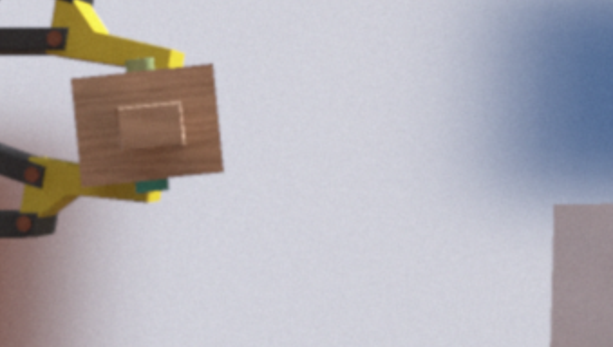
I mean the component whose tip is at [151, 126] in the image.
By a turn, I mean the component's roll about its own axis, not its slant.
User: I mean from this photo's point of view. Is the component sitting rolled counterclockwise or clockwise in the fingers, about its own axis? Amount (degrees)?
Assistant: counterclockwise, 15.3°
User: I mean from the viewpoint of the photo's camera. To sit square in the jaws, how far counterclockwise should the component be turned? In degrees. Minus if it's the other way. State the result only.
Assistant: -15.3
